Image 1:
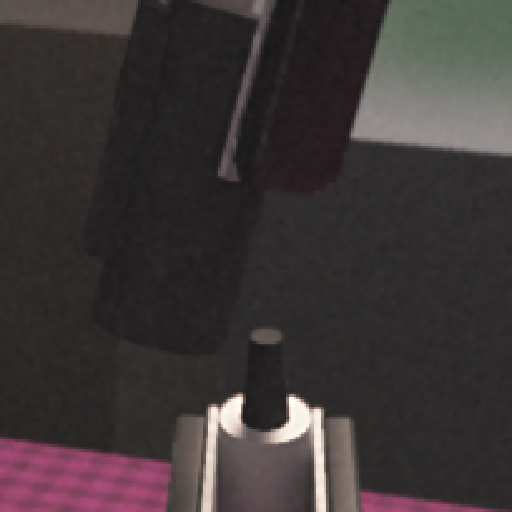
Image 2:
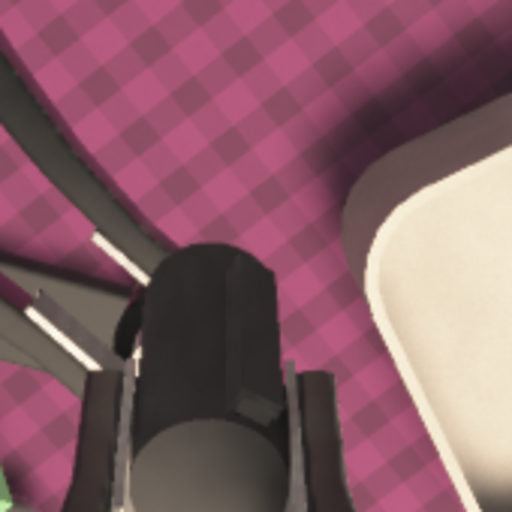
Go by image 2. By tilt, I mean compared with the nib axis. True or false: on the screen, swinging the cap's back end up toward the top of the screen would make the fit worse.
False
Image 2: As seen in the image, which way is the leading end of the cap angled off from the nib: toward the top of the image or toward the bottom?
top
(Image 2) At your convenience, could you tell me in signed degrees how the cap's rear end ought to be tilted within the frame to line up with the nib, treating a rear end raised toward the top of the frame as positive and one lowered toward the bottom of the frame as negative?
+20.8°
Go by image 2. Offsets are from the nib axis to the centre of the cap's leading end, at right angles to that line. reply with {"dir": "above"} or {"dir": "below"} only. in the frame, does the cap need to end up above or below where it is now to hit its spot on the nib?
{"dir": "below"}
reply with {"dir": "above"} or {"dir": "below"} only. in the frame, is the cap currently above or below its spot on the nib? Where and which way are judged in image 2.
{"dir": "above"}
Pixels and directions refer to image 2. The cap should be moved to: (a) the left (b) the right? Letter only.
a
